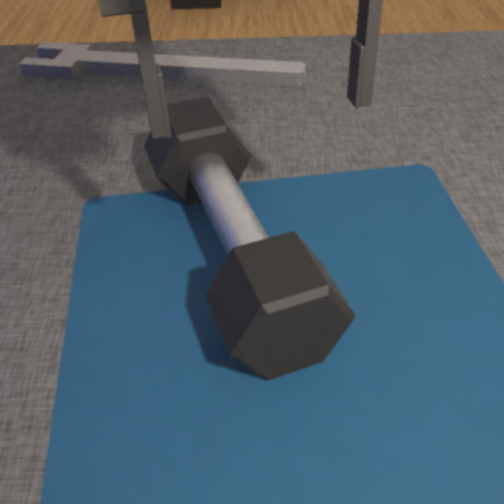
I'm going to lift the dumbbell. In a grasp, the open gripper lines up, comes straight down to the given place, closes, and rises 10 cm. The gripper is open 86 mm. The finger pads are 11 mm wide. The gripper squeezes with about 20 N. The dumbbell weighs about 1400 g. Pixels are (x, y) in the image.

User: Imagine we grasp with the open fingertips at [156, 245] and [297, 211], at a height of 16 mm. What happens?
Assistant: It's held firmly, and lifts cleanly.
